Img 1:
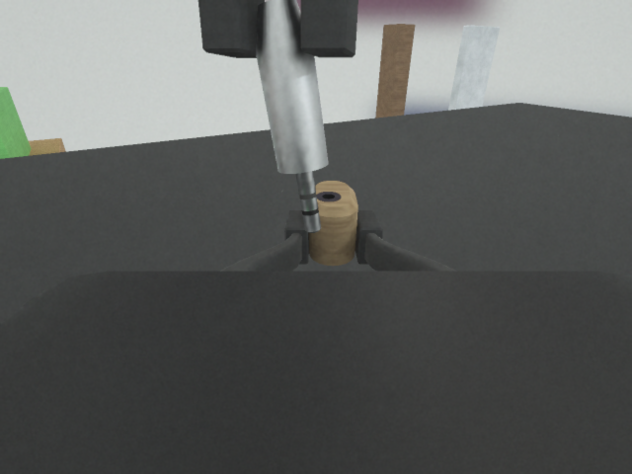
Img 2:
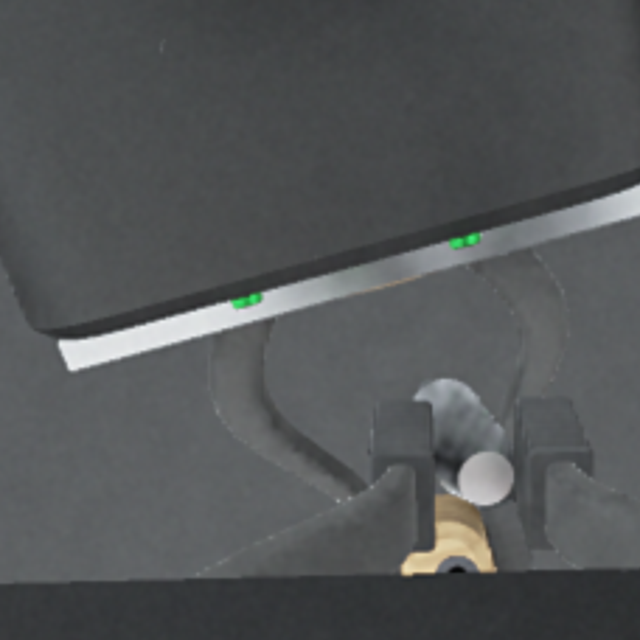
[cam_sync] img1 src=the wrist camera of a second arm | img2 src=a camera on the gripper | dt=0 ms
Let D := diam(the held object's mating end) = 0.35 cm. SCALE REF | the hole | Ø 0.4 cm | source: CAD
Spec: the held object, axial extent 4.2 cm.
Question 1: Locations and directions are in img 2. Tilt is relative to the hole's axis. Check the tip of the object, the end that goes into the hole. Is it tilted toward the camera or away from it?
Toward the camera
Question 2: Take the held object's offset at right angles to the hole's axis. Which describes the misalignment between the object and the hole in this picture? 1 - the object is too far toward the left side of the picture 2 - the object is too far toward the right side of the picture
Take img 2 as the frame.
1
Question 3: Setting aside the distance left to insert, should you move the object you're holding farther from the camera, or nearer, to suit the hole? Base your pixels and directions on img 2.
Farther
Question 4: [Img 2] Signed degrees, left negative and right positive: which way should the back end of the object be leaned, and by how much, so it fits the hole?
-10°
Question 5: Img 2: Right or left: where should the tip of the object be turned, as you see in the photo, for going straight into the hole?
right
